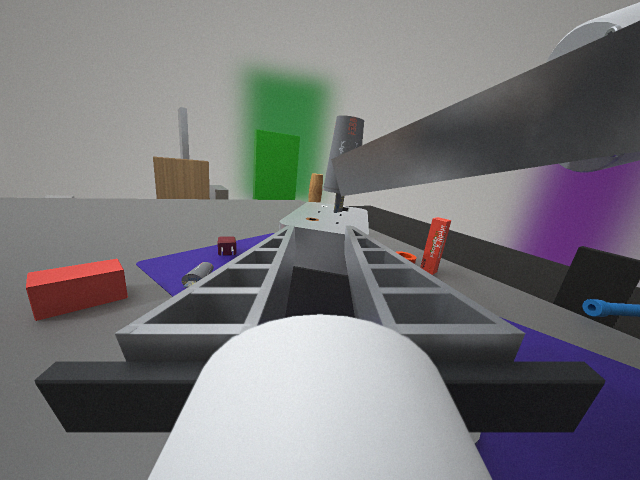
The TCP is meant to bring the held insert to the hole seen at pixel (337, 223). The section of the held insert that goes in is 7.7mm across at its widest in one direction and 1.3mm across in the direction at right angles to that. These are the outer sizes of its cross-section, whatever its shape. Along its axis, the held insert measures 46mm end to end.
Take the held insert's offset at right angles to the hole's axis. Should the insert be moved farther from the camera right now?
Yes
